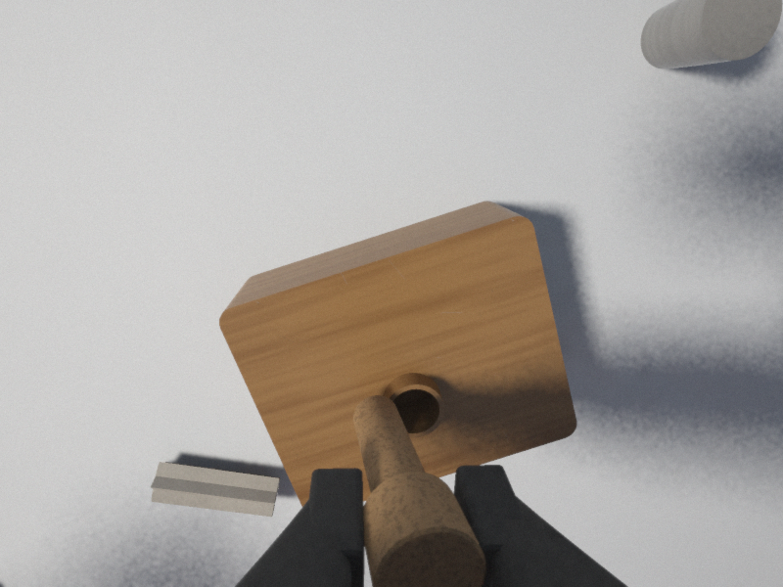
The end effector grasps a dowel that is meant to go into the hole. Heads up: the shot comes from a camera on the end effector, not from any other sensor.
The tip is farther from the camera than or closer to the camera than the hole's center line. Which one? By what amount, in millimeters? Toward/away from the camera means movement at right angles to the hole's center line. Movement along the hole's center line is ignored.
Closer, 1.9 mm
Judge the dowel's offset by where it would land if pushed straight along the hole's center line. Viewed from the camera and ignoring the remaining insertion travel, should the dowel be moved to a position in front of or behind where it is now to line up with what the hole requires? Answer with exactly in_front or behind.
behind
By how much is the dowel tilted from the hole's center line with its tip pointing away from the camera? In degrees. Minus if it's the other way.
4
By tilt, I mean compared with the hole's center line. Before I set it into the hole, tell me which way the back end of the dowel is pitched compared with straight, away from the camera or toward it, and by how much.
Toward the camera by 4°
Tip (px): [375, 416]
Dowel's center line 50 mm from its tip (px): [424, 560]
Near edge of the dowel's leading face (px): [372, 395]
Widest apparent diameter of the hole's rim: 50 px
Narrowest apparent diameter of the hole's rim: 44 px
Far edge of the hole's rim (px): [417, 433]
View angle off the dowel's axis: 27°
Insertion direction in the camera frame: [-0.08, -0.30, 0.95]
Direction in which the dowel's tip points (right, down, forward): [-0.19, -0.21, 0.96]
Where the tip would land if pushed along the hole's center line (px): [375, 411]
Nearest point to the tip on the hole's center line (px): [415, 416]
